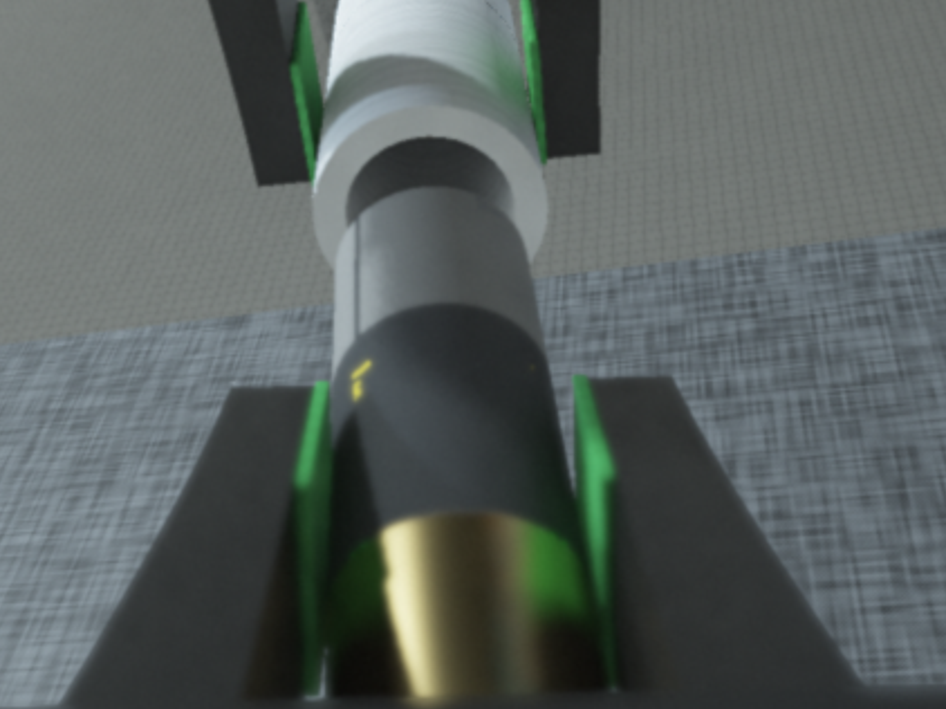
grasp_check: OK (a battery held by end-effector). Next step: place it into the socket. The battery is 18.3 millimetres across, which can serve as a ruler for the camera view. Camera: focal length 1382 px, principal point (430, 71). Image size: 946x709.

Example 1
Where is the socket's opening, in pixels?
(430, 212)
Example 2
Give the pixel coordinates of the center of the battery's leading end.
(431, 267)
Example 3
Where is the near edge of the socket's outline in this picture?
(427, 136)
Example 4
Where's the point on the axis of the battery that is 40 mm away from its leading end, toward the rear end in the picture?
(459, 596)
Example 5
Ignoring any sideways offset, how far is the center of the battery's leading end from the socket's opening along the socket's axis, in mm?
20 mm
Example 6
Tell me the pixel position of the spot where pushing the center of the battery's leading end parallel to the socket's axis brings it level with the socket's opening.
(428, 169)
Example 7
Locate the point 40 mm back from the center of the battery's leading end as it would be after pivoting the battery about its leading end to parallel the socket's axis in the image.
(441, 571)
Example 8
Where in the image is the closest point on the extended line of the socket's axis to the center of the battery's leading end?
(433, 314)
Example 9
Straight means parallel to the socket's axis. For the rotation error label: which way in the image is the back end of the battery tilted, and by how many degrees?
Right, 2°
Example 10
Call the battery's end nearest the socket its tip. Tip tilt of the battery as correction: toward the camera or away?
As correction, the tip should be tilted 3° away from the camera.
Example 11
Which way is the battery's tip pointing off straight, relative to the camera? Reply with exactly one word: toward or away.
toward
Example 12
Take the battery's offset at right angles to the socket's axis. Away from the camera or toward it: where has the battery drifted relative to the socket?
Toward it
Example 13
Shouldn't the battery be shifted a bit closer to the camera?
No
